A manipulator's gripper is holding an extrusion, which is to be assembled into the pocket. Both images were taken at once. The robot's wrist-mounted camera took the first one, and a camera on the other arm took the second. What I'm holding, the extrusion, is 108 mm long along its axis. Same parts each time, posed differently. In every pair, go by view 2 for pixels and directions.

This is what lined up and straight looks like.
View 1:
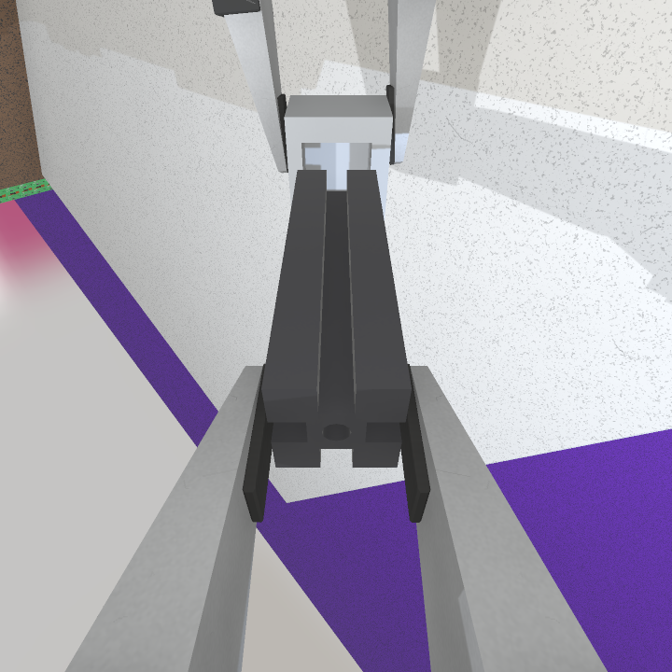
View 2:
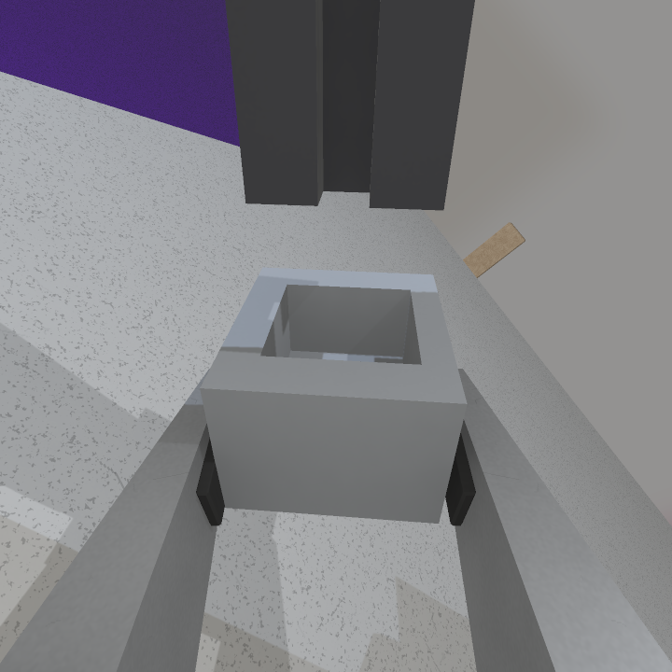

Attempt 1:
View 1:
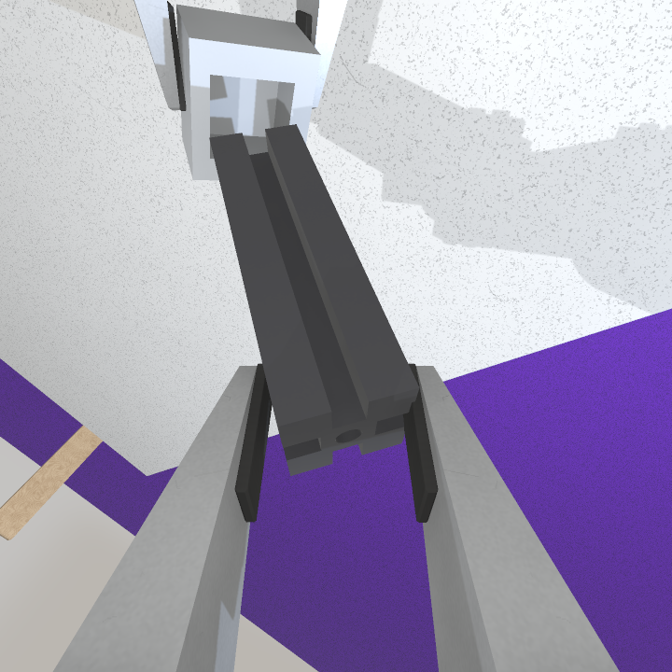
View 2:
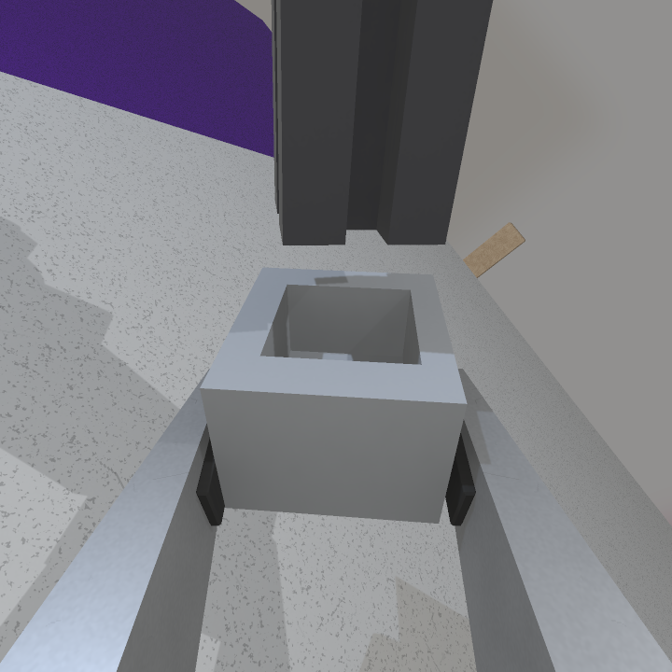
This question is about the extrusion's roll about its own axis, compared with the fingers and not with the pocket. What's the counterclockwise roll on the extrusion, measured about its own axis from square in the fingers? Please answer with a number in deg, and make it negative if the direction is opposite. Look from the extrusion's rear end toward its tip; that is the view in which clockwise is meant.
0
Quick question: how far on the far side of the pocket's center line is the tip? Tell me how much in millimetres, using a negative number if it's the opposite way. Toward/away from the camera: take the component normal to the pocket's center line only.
+8.6
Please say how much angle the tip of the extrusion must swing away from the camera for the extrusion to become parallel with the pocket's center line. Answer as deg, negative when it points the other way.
+2
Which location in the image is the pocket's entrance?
[344, 318]

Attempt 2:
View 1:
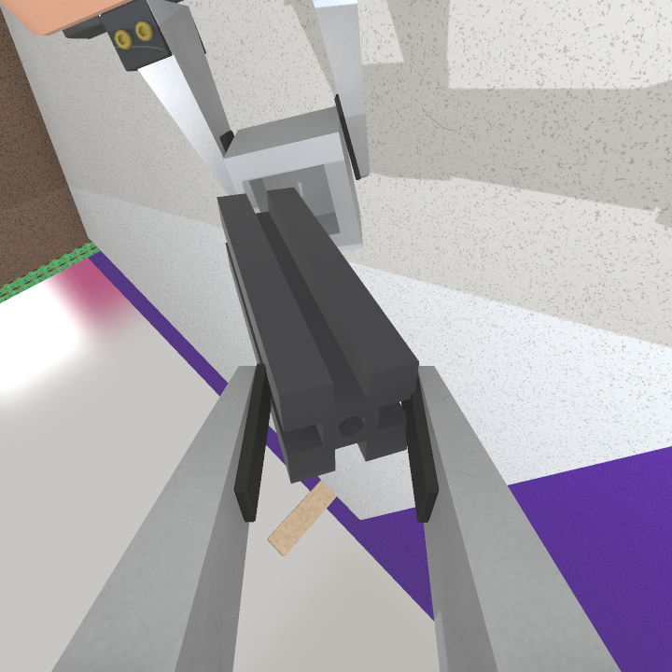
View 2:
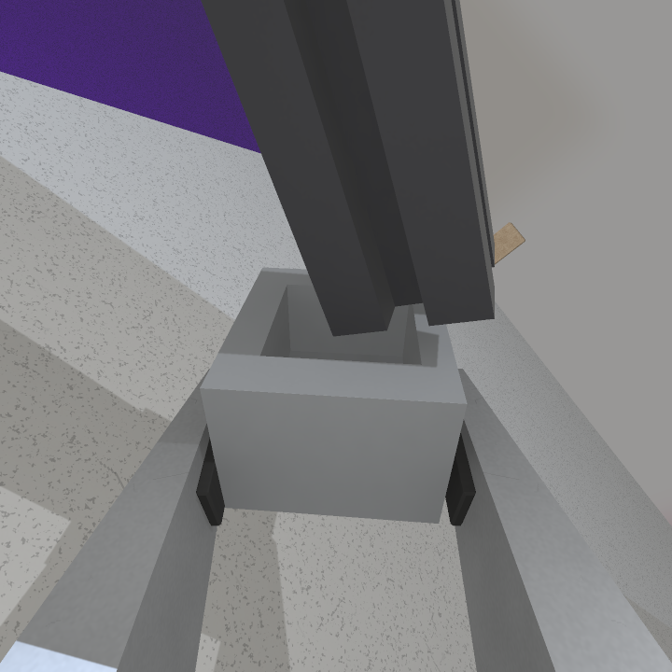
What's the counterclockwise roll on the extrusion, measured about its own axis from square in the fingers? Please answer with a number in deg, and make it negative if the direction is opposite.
+1
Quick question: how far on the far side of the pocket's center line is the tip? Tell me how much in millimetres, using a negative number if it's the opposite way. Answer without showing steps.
+2.7
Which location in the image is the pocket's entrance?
[344, 318]

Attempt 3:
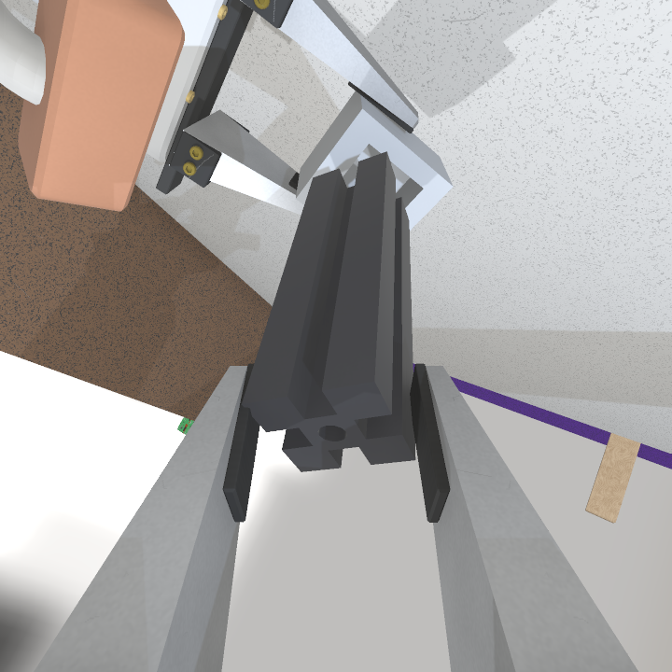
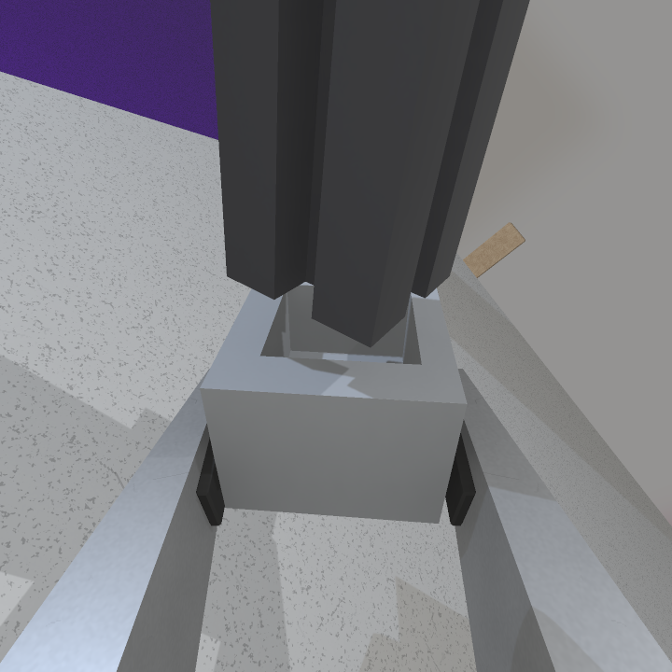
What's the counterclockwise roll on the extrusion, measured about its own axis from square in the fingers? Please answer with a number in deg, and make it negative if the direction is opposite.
+22
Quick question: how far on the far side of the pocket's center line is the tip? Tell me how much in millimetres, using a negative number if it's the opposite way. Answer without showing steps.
-6.8
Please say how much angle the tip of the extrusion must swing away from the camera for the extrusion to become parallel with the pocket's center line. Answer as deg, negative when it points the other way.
-4
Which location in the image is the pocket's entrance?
[344, 318]

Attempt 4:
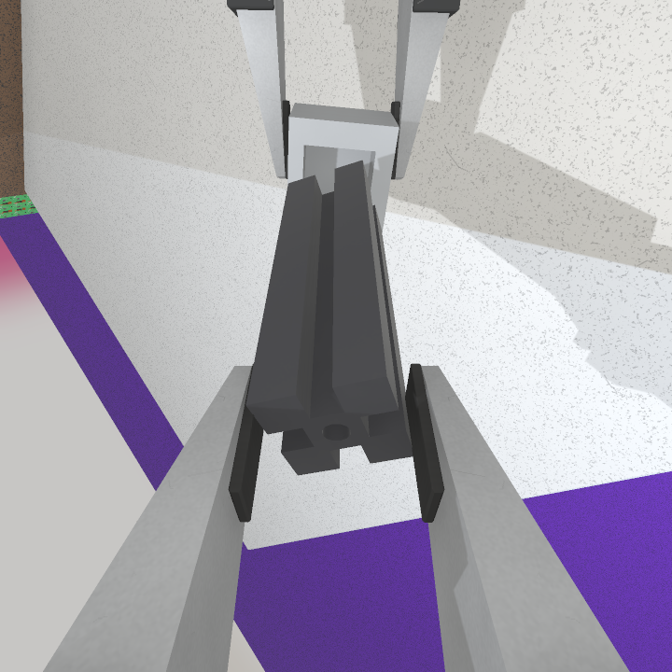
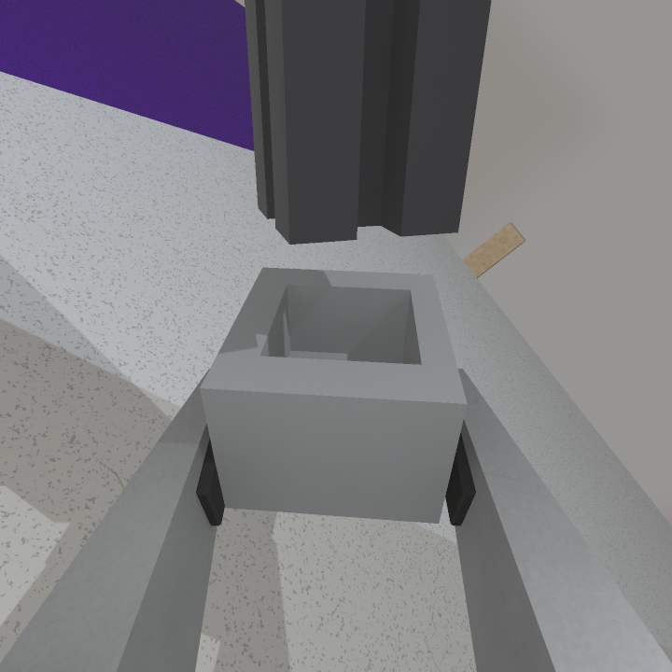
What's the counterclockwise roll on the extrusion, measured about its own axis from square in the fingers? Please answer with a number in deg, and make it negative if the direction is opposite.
+18
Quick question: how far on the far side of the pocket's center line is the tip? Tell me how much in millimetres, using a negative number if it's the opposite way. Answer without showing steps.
+2.2
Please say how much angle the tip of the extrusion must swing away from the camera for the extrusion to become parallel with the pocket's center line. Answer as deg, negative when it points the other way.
+6
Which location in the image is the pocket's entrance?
[344, 318]
